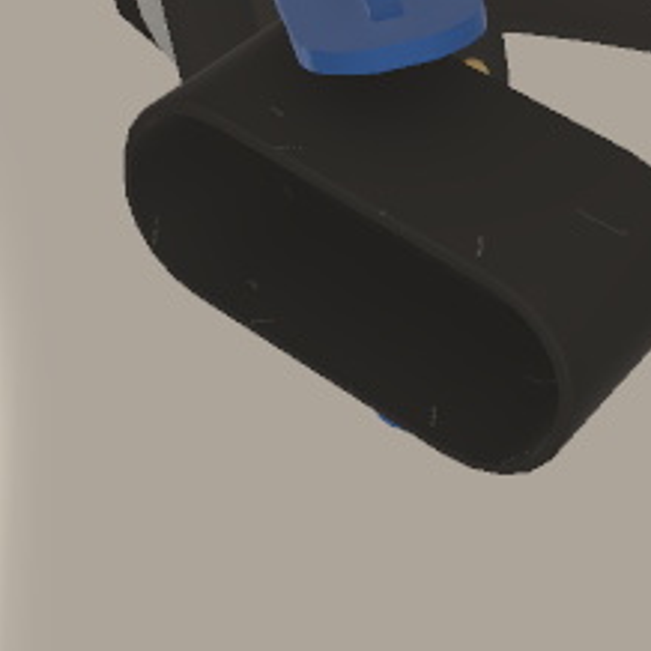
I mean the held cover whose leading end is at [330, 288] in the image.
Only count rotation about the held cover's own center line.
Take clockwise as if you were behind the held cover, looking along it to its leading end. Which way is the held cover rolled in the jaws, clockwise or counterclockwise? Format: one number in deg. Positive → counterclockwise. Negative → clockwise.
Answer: 26
